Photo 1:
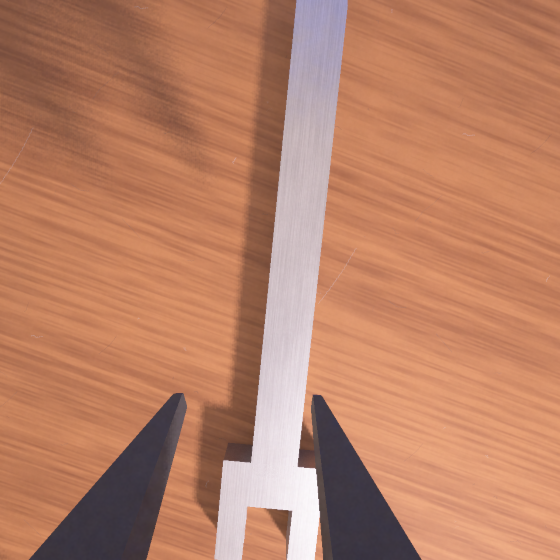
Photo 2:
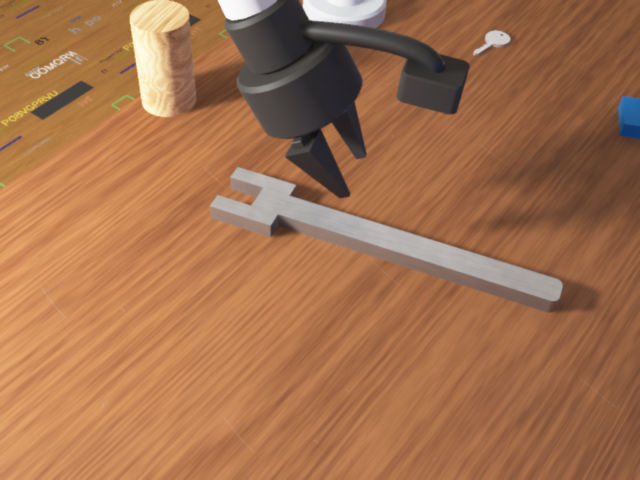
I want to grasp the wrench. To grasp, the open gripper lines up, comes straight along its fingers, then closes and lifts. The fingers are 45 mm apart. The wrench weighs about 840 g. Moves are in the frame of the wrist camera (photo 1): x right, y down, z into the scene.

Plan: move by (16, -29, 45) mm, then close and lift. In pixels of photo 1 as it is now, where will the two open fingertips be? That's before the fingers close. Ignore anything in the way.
(245, 306) and (332, 307)

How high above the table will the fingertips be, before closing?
7 mm

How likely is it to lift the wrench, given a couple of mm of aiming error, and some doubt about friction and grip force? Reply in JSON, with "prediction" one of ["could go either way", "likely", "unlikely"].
{"prediction": "likely"}

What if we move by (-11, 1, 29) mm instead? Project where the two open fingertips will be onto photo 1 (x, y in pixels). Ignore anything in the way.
(182, 373) and (279, 374)

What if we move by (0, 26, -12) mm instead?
(172, 499) and (316, 500)
